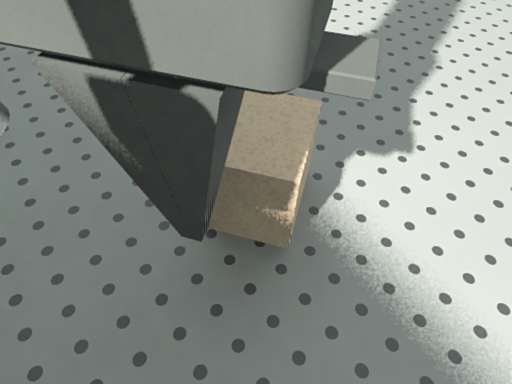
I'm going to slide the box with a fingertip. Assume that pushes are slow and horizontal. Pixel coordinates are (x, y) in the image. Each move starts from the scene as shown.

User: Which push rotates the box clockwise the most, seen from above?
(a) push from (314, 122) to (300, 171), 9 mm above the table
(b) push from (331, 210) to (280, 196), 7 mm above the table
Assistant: (a)

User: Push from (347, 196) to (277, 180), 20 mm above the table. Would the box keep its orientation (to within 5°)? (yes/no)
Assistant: yes

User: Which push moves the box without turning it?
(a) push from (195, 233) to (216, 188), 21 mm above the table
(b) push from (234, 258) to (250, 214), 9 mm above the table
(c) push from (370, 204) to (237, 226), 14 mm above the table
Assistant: (b)
